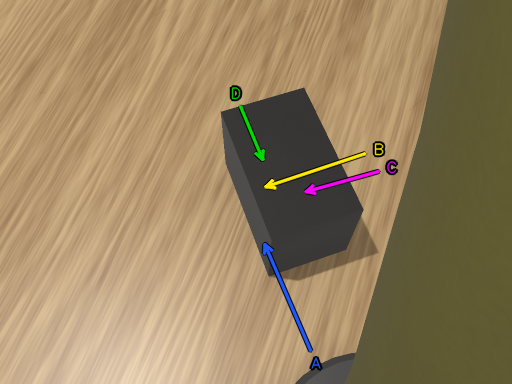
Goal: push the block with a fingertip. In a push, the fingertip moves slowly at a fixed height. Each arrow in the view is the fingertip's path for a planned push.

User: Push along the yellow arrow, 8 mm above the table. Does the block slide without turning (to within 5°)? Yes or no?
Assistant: No
